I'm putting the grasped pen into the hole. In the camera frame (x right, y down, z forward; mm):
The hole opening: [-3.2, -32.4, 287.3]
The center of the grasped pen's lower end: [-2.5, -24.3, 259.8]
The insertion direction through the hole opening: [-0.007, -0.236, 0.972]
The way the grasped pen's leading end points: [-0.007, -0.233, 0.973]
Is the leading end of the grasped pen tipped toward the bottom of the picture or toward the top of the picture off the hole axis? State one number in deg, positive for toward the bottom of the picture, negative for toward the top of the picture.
0
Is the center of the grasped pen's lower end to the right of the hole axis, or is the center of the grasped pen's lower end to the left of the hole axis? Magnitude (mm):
Right, 0.5 mm
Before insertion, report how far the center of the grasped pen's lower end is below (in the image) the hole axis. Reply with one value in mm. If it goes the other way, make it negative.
1.4
